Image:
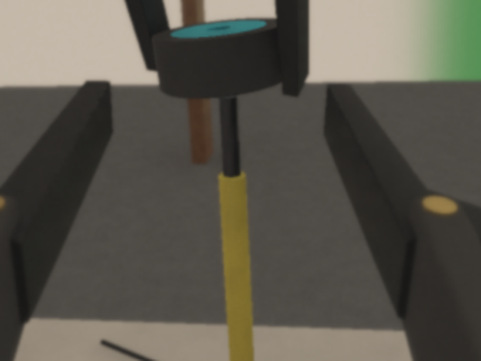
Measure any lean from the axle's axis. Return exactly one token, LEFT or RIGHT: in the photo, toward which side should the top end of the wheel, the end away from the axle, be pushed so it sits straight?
RIGHT
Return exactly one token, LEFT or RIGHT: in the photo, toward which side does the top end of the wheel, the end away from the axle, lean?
LEFT
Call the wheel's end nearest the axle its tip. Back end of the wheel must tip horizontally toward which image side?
Right
